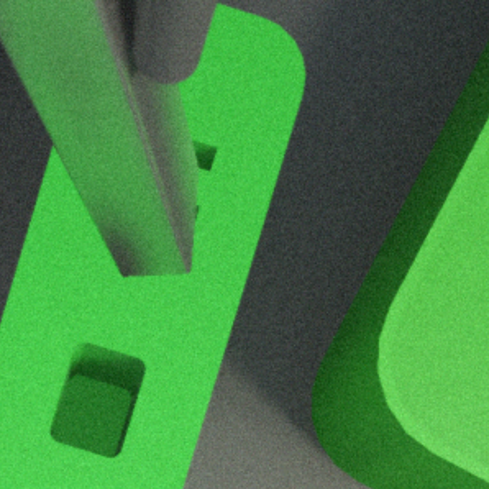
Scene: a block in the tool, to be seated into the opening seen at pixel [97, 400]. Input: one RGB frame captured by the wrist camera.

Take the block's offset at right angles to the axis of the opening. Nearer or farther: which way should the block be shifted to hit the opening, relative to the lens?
Nearer
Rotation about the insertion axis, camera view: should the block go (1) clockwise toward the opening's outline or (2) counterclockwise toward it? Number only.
1
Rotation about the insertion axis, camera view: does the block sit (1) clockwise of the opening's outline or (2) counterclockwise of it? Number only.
2
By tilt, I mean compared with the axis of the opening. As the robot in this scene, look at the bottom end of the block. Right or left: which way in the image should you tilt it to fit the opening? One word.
left
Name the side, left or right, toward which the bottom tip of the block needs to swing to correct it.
left
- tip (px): (159, 223)
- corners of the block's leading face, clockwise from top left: (128, 173), (199, 167), (191, 274), (119, 277)
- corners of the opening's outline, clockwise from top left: (76, 338), (148, 361), (118, 460), (46, 439)
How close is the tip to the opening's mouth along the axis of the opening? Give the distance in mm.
Hard to tell when looking along the axis: about 28 to 48 mm. A look from the side would settle it.
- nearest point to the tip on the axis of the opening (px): (111, 358)
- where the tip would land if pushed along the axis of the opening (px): (136, 289)
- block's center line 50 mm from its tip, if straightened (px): (222, 37)
